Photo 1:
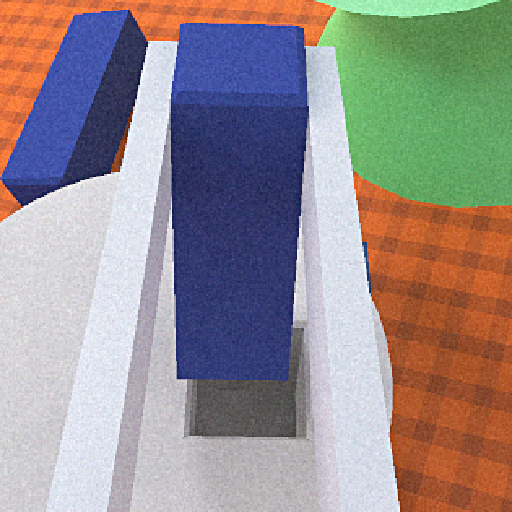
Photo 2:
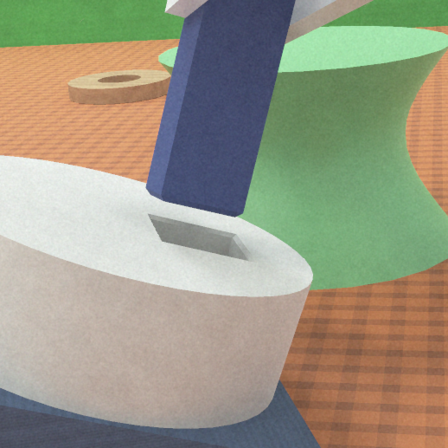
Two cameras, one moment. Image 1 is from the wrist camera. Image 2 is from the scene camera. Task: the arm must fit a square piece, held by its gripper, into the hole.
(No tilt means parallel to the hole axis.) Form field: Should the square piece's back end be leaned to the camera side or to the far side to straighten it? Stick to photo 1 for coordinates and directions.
The back end should be leaned 9.8° to the camera side.
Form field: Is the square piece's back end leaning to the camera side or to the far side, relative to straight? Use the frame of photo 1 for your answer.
The back end leans 9.8° to the far side.
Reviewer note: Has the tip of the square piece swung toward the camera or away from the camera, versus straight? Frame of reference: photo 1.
The tip has swung 9.8° toward the camera.
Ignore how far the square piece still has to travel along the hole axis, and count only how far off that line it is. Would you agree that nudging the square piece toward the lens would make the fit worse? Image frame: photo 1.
No
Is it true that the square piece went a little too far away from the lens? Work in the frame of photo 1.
Yes
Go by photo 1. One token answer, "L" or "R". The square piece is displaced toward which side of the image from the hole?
L
